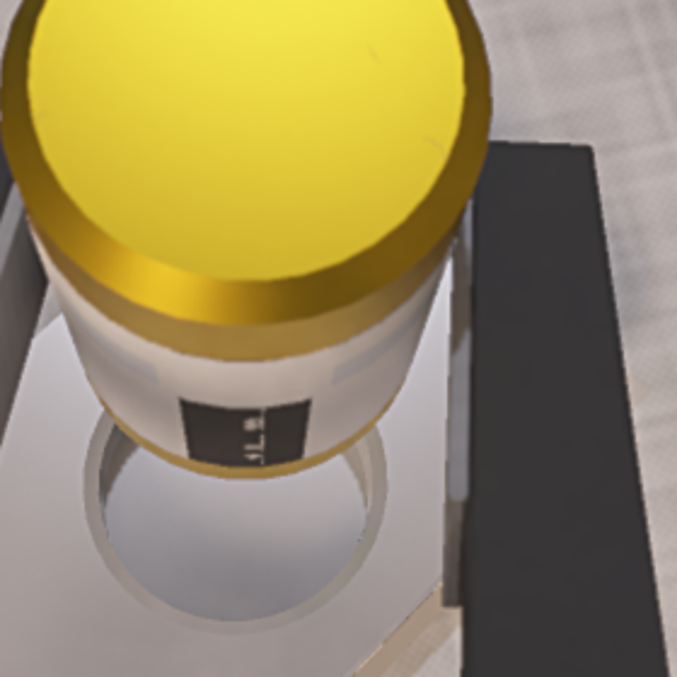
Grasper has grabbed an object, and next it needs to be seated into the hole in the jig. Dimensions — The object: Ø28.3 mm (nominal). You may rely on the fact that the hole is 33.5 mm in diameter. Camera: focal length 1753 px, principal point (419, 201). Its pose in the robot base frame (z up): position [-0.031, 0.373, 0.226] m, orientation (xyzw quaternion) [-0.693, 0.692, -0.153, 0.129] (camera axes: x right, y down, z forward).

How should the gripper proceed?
It's lined up and straight, so slide it straight in.
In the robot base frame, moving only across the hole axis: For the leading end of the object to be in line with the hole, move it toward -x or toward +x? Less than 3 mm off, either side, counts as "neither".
neither
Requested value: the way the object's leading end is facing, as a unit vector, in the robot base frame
[0.06, 0.06, -1.00]
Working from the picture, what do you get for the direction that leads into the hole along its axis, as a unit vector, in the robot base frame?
[0.06, 0.06, -1.00]
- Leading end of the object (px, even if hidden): (248, 315)
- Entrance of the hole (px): (236, 479)
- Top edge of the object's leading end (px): (253, 179)
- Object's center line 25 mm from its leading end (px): (248, 218)
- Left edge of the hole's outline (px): (97, 476)
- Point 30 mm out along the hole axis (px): (236, 427)
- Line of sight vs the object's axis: 16 degrees
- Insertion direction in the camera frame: [-0.10, 0.33, 0.94]
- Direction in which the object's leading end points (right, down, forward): [-0.09, 0.33, 0.94]
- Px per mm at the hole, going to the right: 8.3
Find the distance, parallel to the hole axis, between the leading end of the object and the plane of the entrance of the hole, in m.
Unclear from nearly end-on: about 0.0650 to 0.0880 m. A side view would help.
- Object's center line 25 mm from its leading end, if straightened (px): (251, 219)
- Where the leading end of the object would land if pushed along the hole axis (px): (244, 476)
